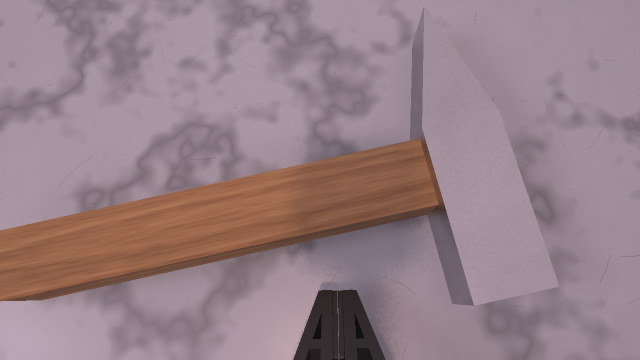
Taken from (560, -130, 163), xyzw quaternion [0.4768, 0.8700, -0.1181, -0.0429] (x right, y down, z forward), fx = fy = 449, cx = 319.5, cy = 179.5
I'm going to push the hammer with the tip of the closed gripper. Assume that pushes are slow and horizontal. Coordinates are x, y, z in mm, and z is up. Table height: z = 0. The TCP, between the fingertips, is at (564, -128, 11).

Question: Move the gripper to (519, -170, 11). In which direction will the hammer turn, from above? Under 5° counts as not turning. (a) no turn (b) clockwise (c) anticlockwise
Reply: b
